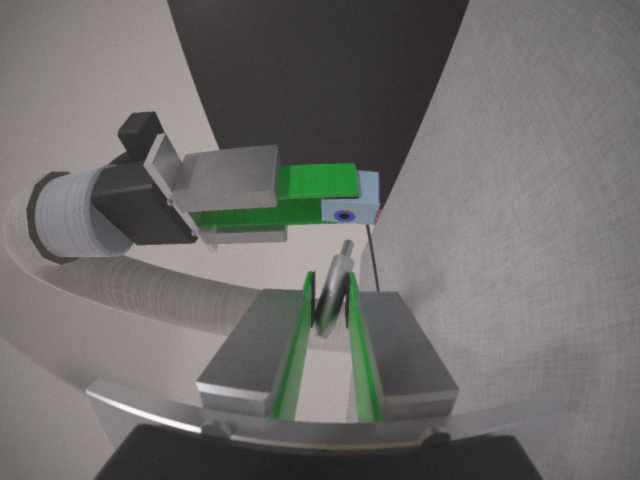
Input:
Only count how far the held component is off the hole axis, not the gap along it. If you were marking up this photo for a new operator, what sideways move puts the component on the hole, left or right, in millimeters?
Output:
Left, 4 mm
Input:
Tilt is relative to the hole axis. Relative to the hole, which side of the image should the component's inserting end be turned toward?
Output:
Left
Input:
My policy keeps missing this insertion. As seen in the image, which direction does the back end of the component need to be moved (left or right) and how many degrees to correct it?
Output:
Right, 12 degrees
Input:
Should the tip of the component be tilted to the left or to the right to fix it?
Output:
The tip should be tilted to the left.
